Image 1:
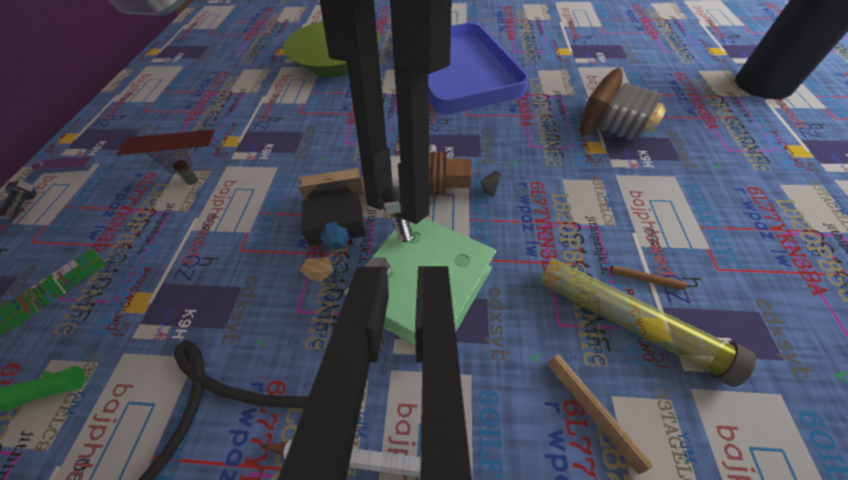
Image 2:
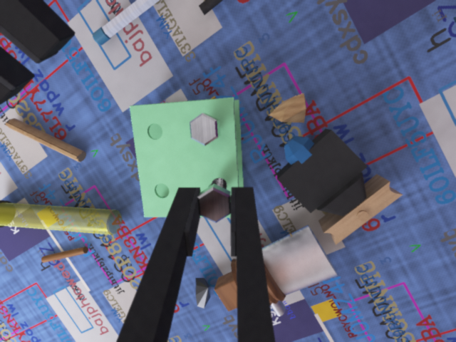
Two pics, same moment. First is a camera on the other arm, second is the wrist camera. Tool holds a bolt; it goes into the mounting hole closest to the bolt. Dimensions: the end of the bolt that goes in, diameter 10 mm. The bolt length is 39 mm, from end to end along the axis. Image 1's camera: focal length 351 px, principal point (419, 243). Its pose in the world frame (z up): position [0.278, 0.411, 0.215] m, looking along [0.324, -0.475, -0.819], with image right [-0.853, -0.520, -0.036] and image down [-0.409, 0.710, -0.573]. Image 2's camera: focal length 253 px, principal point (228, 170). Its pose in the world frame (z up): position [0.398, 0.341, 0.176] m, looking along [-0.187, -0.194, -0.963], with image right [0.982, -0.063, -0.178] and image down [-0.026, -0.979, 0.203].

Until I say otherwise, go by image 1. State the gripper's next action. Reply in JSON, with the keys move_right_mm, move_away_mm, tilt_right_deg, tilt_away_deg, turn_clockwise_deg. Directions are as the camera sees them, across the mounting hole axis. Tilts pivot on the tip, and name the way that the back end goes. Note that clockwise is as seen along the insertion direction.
{"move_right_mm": 5.2, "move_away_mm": 1.2, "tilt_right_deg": 7, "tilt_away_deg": -5, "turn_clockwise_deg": 0}
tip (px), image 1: (405, 237)
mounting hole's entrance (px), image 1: (413, 237)
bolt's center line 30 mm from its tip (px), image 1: (395, 204)
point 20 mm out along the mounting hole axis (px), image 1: (411, 218)
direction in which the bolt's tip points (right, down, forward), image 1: [0.17, 0.63, 0.76]
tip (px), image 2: (219, 185)
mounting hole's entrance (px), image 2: (215, 190)
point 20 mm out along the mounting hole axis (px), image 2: (207, 200)
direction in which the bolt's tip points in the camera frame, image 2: [0.02, -0.20, 0.98]
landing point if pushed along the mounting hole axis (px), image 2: (220, 184)
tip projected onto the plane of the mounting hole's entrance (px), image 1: (406, 239)
